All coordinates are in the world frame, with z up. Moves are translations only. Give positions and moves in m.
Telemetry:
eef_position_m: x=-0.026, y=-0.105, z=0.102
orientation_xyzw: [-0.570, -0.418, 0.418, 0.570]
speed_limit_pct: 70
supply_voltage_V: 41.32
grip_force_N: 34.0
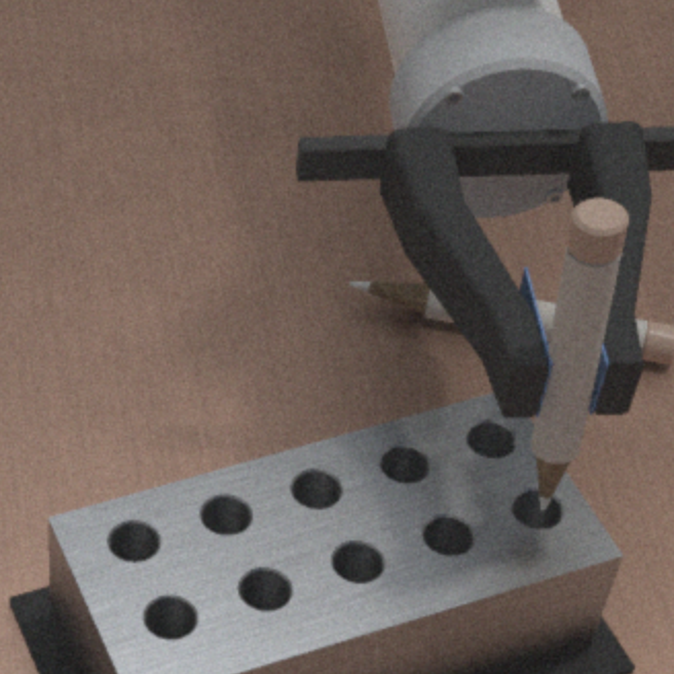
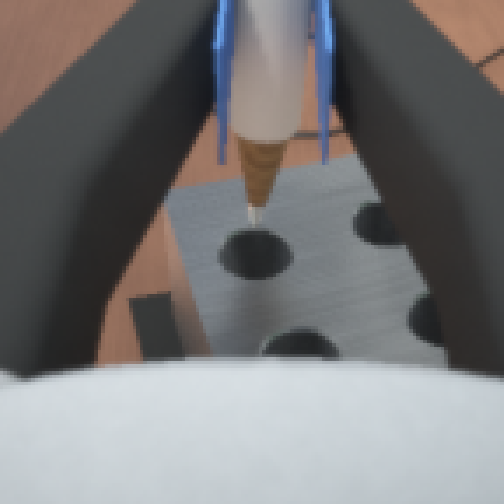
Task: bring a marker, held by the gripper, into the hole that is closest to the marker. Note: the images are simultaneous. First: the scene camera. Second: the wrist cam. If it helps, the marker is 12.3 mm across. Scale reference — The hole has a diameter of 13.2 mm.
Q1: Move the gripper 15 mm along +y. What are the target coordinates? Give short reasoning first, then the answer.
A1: Now at x=-0.026, y=-0.105, z=0.102
Move by x=0.000, y=0.015, z=0.000
x: -0.026 + 0.000 = -0.026
y: -0.105 + 0.015 = -0.090
z: 0.102 + 0.000 = 0.102
Final answer: x=-0.026, y=-0.090, z=0.102
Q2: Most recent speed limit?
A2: 70%
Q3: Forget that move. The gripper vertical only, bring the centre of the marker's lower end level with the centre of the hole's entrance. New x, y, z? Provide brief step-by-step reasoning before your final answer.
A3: Now at x=-0.026, y=-0.105, z=0.102
Move by x=0.000, y=0.000, z=-0.004
x: -0.026 + 0.000 = -0.026
y: -0.105 + 0.000 = -0.105
z: 0.102 - 0.004 = 0.098
Final answer: x=-0.026, y=-0.105, z=0.098
